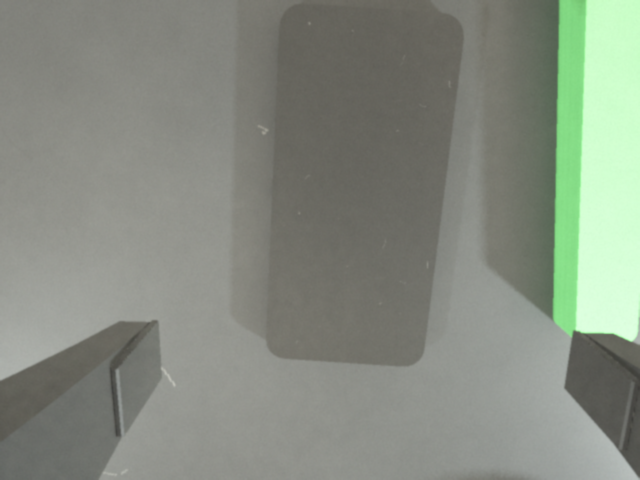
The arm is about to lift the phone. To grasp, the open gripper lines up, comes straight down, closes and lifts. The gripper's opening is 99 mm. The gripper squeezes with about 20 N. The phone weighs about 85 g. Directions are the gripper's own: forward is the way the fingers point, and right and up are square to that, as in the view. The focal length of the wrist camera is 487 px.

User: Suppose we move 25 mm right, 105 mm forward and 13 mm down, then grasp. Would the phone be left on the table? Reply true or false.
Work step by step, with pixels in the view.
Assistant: Open fingertips: (292, 272) and (508, 276)
Their height above the table: 5 mm
Way in: a finger hits the phone at (289, 258).
Answer: true

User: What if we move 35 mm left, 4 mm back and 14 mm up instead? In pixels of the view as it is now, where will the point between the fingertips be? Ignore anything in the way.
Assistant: (214, 304)

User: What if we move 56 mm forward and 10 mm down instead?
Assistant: (351, 306)

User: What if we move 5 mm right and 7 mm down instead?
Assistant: (382, 378)
